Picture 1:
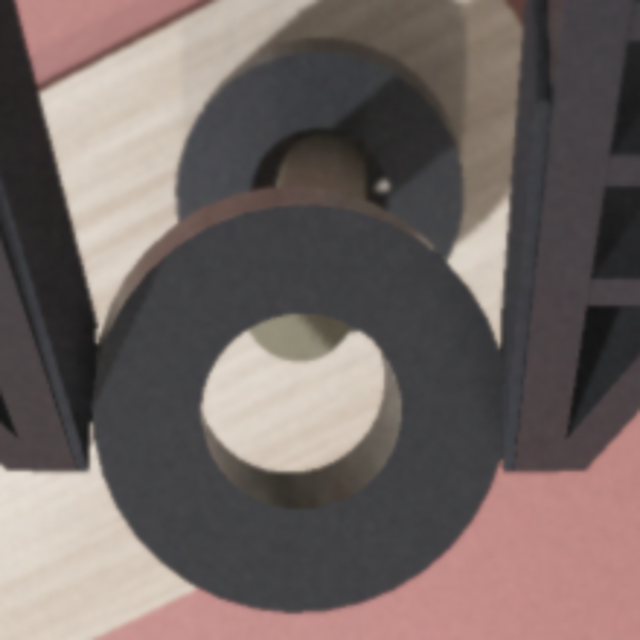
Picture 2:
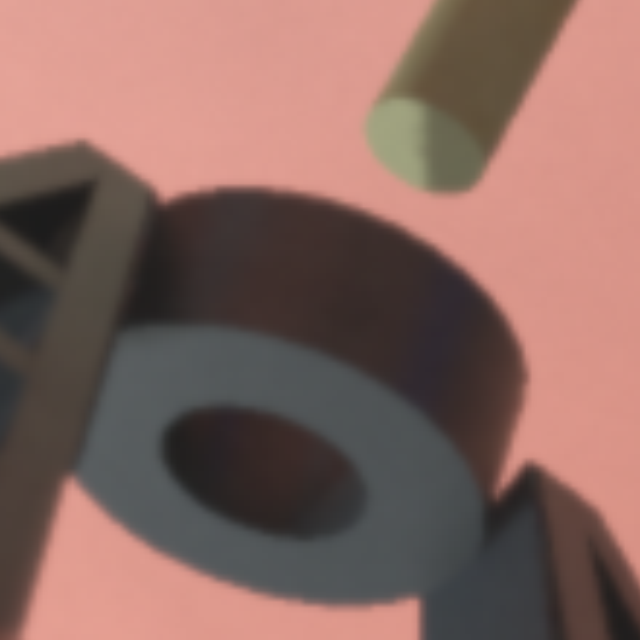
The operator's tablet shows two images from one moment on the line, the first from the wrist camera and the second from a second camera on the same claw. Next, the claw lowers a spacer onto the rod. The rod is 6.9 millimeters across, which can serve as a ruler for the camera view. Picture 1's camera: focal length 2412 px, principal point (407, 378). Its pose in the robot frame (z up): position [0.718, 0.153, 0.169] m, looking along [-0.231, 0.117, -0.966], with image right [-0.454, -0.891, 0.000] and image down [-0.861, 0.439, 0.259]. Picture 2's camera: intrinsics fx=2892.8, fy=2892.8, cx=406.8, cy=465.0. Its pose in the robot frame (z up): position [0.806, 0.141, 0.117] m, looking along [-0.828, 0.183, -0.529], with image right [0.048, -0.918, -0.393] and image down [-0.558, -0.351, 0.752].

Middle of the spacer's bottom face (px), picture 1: (291, 380)
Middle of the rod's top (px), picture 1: (298, 308)
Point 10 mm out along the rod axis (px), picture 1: (291, 348)
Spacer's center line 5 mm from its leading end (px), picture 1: (297, 398)
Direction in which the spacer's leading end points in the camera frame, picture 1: [-0.11, -0.19, 0.98]
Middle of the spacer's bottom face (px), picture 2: (315, 334)
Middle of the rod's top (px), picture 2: (423, 148)
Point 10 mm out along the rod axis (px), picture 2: (346, 285)
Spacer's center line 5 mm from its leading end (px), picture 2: (286, 411)
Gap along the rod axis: 12.6 mm
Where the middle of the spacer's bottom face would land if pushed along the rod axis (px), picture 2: (414, 159)
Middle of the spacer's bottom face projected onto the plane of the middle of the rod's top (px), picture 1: (300, 327)

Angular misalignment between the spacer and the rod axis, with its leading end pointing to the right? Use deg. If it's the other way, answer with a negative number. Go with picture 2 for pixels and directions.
-7

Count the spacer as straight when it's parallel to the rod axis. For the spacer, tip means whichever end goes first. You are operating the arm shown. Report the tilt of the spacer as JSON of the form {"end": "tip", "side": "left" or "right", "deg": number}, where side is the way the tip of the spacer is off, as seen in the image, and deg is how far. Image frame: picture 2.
{"end": "tip", "side": "left", "deg": 7}

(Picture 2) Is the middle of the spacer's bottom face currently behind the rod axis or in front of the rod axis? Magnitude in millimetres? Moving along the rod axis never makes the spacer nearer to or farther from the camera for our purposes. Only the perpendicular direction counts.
Behind, 1.2 mm

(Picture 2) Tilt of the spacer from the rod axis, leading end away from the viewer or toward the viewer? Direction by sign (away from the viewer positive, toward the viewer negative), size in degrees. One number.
3
